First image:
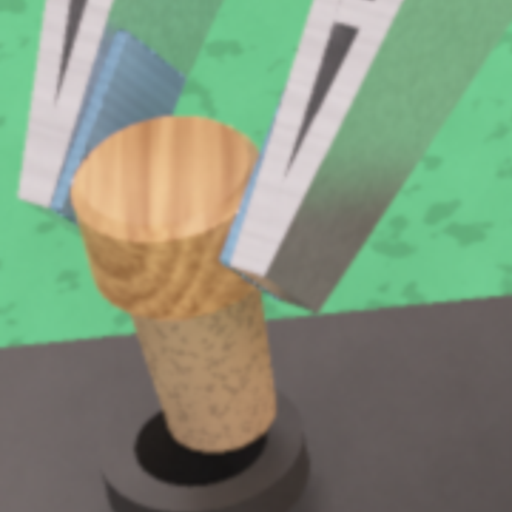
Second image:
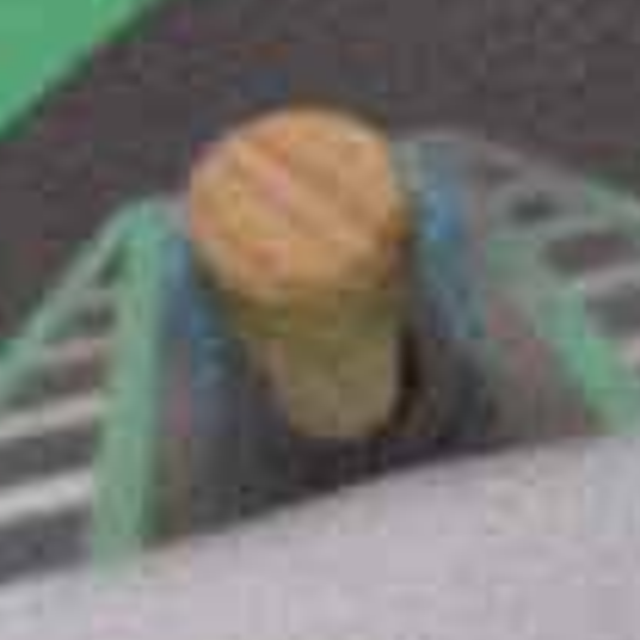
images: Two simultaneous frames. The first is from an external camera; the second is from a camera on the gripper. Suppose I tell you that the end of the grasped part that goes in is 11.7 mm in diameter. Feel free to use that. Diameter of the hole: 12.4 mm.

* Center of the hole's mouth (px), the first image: (201, 441)
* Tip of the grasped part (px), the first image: (222, 413)
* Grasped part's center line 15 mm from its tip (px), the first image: (192, 286)
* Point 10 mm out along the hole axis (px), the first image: (183, 356)
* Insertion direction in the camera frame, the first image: [0.08, 0.65, 0.75]
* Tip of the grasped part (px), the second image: (338, 384)
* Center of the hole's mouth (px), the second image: (350, 370)
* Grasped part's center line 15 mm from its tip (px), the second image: (315, 289)
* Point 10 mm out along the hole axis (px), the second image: (337, 314)
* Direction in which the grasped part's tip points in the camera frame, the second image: [0.18, 0.60, 0.78]
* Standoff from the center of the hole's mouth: 2.2 mm
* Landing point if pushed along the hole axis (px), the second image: (341, 396)
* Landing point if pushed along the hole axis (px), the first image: (225, 431)
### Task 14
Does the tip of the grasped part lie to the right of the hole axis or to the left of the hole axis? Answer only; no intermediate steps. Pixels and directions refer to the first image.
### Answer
Right
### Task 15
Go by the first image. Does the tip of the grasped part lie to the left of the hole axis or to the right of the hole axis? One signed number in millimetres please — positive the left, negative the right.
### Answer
-2.4
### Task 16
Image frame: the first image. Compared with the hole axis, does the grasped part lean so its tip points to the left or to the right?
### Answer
Right
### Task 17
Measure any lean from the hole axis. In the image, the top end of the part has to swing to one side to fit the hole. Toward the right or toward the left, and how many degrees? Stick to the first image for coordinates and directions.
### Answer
Toward the right, 2°
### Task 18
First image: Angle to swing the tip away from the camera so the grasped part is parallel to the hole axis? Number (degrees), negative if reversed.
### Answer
-2
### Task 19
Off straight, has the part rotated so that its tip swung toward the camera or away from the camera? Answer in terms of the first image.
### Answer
Away from the camera
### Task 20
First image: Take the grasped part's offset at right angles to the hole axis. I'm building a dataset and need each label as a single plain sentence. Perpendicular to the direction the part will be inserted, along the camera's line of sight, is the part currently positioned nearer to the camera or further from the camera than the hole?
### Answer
It is positioned further from the camera.
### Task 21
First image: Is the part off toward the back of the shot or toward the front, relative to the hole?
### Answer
Toward the back
